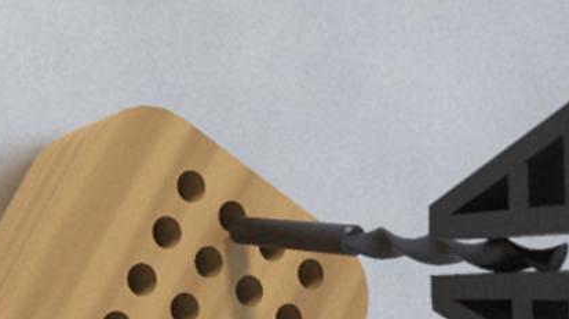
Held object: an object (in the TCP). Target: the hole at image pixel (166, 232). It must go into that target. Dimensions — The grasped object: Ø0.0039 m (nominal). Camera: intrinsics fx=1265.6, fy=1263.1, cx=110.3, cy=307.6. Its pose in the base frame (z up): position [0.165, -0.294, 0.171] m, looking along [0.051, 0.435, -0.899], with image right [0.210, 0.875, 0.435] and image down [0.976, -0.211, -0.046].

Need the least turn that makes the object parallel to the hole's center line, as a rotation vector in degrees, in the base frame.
[-1, -9, 0]

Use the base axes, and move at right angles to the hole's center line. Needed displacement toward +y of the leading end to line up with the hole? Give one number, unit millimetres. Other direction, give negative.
-10

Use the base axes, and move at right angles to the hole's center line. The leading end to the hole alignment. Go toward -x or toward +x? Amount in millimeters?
-x, 2 mm

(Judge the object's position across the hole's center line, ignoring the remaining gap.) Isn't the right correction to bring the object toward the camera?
Yes

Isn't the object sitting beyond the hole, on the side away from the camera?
Yes

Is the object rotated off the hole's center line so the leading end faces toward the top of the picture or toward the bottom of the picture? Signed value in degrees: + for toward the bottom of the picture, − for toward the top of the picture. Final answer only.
-9

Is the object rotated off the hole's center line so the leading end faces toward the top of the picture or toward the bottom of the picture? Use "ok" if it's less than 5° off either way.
up

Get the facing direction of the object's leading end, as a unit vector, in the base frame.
[-0.15, 0.02, -0.99]
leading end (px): (239,230)
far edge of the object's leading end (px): (250,227)
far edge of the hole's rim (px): (181,229)
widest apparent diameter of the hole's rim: 33 px
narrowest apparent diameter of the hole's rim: 29 px
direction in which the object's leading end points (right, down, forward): [-0.45, -0.10, 0.89]
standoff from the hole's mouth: 1 mm
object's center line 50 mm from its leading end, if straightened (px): (496,180)
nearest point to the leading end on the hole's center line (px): (171,231)
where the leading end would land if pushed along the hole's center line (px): (234,231)
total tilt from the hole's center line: 9°
